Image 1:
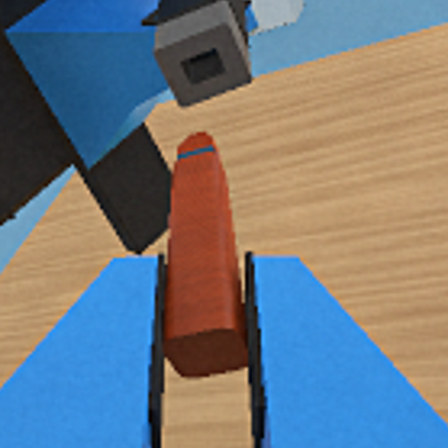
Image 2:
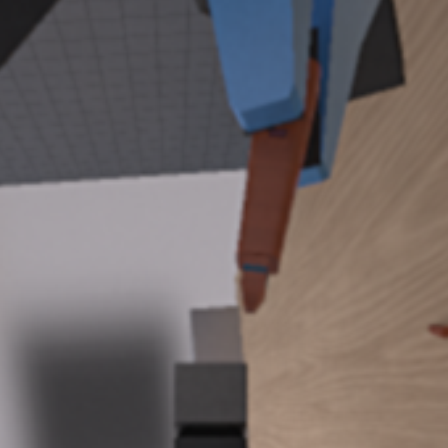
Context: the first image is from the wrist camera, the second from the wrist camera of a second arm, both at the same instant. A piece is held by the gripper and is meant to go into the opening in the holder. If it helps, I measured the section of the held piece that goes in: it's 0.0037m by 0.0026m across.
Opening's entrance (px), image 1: (203, 67)
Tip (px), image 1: (198, 136)
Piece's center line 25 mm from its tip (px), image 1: (206, 336)
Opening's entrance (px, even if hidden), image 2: (210, 377)
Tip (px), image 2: (249, 310)
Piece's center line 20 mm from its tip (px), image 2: (279, 137)
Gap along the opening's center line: 6.5 mm
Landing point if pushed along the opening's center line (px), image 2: (249, 369)
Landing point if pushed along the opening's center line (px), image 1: (198, 105)
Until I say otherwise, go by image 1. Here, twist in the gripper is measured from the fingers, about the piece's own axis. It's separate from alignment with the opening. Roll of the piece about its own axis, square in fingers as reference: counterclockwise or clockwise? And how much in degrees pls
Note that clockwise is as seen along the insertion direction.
Counterclockwise, 18°
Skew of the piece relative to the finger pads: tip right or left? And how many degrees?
Left, 2°
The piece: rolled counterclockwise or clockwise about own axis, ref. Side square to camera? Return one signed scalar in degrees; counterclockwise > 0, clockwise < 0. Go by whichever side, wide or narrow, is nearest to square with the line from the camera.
17
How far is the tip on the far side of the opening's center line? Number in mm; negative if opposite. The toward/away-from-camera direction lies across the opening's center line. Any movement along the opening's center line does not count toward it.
4.7
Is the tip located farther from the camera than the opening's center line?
Yes
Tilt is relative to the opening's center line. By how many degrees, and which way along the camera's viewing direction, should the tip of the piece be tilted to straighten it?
10° away from the camera
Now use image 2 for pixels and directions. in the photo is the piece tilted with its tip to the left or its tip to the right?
left
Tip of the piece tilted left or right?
Left
